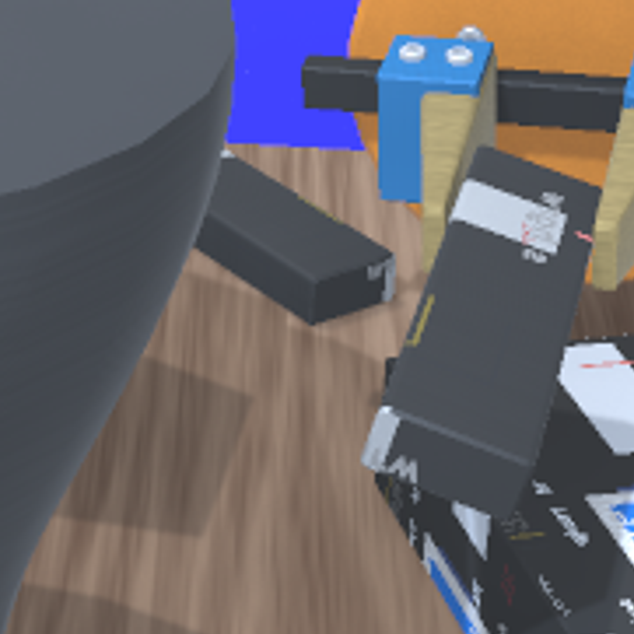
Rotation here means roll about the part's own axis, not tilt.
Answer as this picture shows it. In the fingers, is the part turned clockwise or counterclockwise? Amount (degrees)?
18° clockwise
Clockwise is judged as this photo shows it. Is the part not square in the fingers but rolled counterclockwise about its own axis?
no
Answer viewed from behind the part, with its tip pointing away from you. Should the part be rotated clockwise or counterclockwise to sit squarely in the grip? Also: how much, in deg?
18° clockwise
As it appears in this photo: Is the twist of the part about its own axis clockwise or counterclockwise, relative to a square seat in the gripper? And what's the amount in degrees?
18° clockwise
